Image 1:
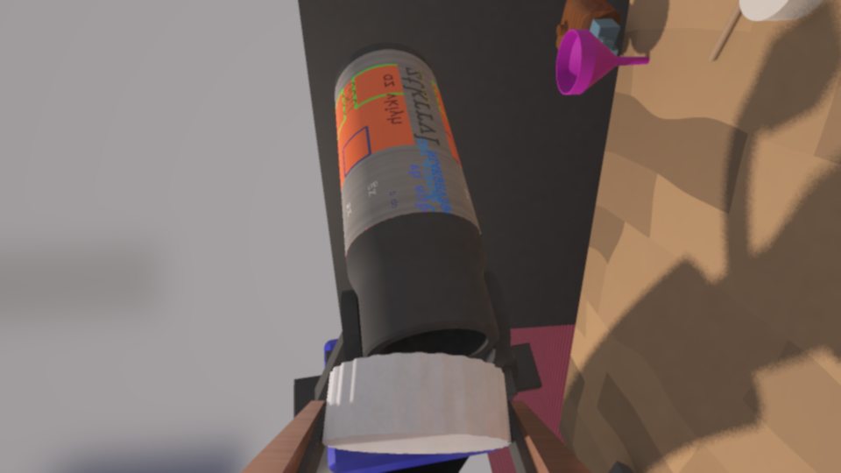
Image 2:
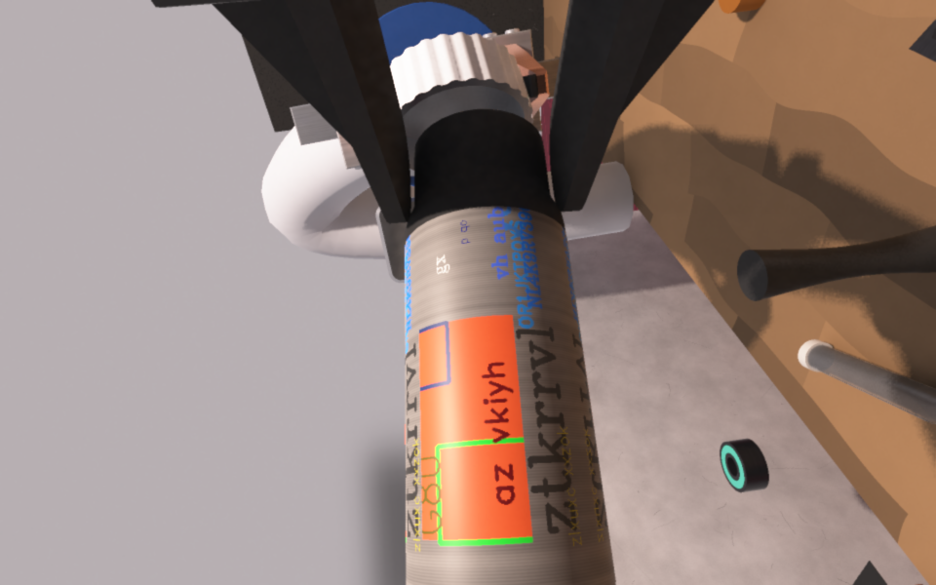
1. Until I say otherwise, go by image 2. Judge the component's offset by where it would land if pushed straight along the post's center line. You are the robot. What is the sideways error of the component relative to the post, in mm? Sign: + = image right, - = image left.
-4.2 mm

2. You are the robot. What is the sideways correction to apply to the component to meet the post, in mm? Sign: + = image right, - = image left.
+4.2 mm

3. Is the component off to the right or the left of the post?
It's off to the left.

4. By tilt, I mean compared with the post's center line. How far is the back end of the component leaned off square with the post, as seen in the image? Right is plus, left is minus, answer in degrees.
-9°

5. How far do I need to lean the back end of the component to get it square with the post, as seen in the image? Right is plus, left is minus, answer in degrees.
9°

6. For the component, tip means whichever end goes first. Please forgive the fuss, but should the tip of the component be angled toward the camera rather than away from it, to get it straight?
Yes

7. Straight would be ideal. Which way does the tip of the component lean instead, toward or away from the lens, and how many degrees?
Away from the lens, 2°
